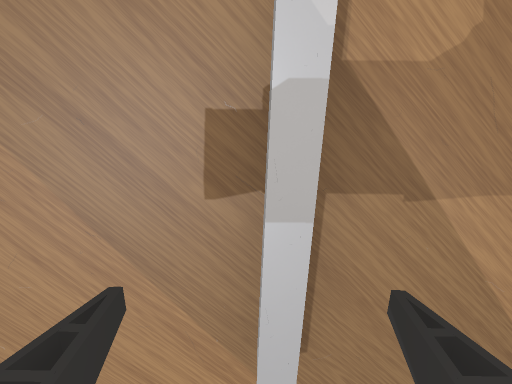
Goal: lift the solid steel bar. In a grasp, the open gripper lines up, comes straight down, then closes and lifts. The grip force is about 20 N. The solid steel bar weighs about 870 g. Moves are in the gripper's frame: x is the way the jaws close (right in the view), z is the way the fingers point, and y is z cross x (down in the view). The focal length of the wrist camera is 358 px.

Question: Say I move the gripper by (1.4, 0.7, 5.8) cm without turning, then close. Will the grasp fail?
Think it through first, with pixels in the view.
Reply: Open fingertips: (193, 236) and (376, 238)
Their height above the table: 1.1 cm
Way in: clear.
The fingers overlap it by 1.3 cm from their tips.
Width at the pads: 2.2 cm
Once gripped, the pads press on it head-on.
Weight: about 870 g
Center of mass: (286, 223), 0.8 cm horizontally from the middle of where it's gripped
The pads can hold that.
Answer: No

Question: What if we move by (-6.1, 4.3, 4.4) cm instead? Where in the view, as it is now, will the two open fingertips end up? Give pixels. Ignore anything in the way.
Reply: (47, 309) and (230, 311)
